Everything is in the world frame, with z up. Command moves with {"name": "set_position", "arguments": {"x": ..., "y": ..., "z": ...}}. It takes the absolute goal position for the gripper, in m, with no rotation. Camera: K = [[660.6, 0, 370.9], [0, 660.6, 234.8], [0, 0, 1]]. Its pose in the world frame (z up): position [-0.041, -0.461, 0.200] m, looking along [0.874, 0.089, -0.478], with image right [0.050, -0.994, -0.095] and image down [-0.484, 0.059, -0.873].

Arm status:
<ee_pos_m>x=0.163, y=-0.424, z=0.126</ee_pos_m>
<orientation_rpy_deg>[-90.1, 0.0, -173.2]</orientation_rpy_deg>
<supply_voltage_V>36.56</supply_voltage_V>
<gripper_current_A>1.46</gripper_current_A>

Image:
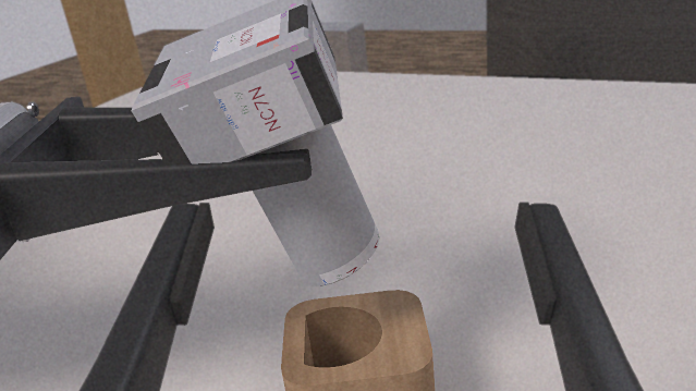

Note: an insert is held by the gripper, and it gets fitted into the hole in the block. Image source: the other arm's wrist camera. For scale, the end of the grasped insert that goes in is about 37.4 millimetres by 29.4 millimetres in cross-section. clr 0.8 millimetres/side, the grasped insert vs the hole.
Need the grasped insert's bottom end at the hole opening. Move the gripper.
{"name": "set_position", "arguments": {"x": 0.163, "y": -0.420, "z": 0.089}}
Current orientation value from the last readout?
[-90.1, 0.0, -173.2]
